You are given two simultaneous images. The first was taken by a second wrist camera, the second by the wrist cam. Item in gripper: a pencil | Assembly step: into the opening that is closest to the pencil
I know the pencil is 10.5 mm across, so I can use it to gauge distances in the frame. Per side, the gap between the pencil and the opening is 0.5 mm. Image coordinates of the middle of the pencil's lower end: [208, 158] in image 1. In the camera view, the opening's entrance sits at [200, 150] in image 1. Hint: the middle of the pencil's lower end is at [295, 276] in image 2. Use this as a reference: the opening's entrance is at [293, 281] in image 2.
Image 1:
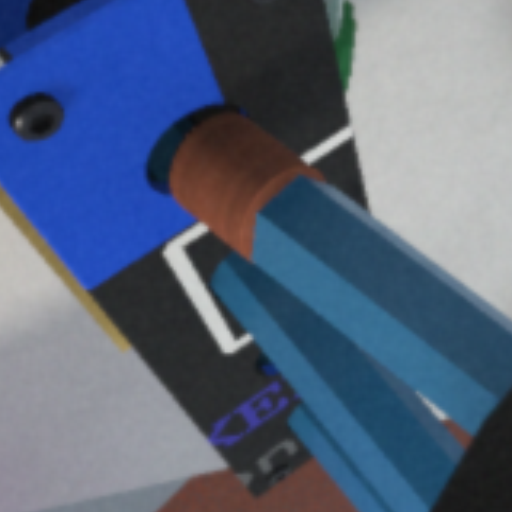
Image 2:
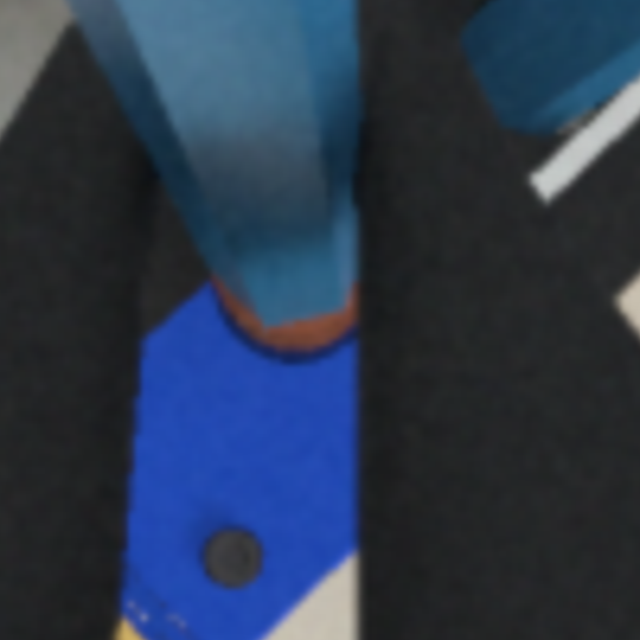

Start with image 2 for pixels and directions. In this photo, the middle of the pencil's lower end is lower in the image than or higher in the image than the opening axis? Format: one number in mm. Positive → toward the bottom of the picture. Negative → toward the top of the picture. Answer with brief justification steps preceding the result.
Leading end at [295, 276], opening at [293, 281]
Gap along the axis ≈ 1.1 mm
Pushed straight in, it lands at [293, 278]
Its miss has a component of 3.2 px toward the top of the picture
Scale that way ≈ 14.21 px/mm
Offset = 3.2 / 14.21 = 0.2 mm
=> -0.2
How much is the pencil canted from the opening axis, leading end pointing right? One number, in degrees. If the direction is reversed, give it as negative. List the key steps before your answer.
Leading end at [295, 276]
50 mm back along its center line: [254, 129]
If it were straight, that would be at [486, 143]
The difference has a component of 226.7 px left
At about 20.29 px/mm, that's 226.7 / 20.29 = 11.2 mm
Its back end leans asin(11.2 / 50) = 13° that way, so its leading end points right
=> 13
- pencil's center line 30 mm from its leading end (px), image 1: [436, 333]
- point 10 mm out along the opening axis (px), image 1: [262, 225]
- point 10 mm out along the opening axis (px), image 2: [321, 262]
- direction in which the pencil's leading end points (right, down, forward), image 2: [0.09, 0.23, 0.97]
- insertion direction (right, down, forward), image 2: [-0.13, 0.21, 0.97]
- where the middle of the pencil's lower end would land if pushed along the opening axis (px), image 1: [202, 150]
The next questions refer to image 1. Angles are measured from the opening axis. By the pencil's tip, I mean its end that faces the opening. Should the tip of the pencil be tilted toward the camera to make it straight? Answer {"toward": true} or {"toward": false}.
{"toward": true}
